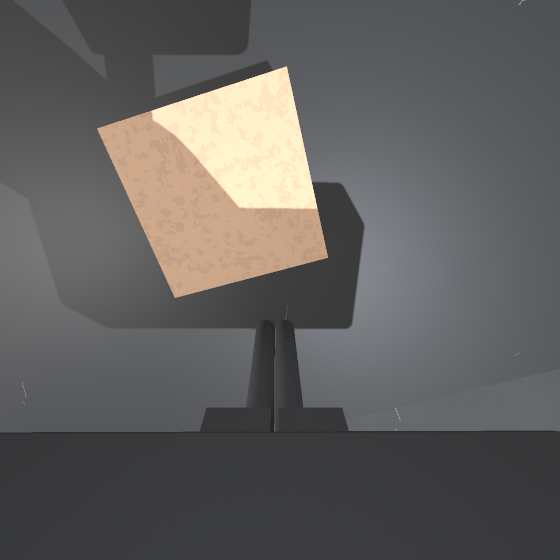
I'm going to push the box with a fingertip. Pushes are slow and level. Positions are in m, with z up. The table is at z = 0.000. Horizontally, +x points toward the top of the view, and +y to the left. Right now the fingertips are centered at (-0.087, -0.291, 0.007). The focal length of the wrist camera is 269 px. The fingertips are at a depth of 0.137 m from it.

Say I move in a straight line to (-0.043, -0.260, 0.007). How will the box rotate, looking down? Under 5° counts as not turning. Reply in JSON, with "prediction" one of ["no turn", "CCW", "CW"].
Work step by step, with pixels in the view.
The push goes from (275, 328) to (207, 244).
In the view, it goes mostly up.
The center of mass is at (228, 196).
The push's line passes left of the center of mass.
Pushing up, left of the center of mass, turns it clockwise.
Answer: {"prediction": "CW"}

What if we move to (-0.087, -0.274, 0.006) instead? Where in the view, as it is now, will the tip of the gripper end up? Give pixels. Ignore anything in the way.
(242, 327)

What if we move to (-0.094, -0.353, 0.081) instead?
(506, 495)

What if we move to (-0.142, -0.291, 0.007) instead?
(275, 410)
